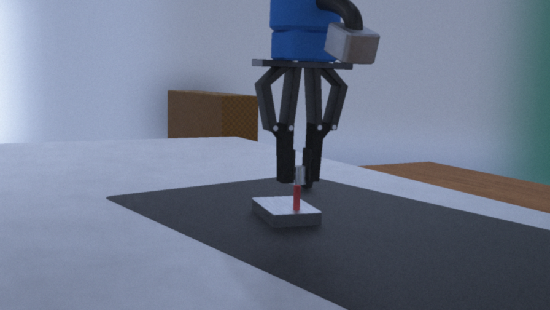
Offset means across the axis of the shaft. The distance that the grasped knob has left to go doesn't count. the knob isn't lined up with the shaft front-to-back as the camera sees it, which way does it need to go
back, away from the camera
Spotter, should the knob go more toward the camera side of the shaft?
No
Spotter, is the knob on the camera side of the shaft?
Yes
